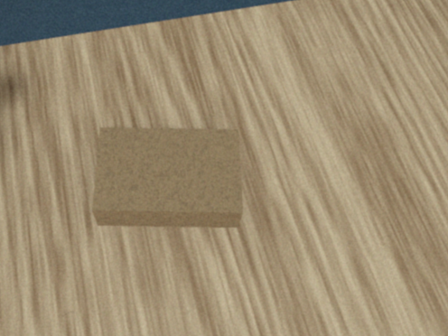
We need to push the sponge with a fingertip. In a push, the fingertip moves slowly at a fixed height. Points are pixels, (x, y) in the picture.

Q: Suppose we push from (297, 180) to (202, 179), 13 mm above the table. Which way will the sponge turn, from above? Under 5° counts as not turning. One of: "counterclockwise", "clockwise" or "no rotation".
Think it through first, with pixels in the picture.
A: In the picture, it goes mostly left.
The center of mass is at (168, 177).
The push's line passes through the center of mass.
Pushing left, through the center of mass, slides it with almost no turn.
Answer: no rotation
